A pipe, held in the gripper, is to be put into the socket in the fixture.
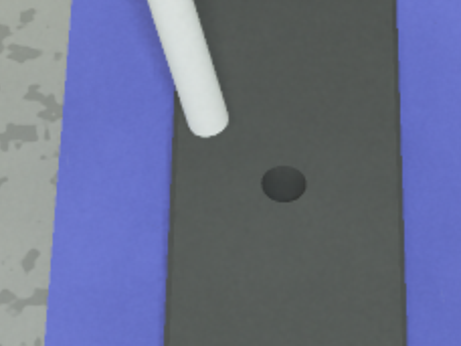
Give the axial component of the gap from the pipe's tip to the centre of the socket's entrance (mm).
8

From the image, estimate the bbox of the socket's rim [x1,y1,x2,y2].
[261, 165, 306, 202]

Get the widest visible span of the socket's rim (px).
45

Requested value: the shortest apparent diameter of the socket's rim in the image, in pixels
37

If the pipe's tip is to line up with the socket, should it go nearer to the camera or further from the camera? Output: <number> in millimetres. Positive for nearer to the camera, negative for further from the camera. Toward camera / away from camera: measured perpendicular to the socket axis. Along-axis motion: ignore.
7

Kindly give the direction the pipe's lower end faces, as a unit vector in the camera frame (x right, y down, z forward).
[0.19, 0.62, 0.76]

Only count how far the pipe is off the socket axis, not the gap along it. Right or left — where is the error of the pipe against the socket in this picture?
Left

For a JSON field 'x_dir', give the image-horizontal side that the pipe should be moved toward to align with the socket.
right

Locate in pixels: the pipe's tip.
x=208, y=119

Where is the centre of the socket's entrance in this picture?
x=283, y=183

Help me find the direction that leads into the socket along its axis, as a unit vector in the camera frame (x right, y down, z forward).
[0.01, 0.63, 0.78]

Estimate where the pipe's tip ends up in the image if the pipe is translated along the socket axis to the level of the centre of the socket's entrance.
x=208, y=148

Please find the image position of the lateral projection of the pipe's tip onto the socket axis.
x=284, y=155
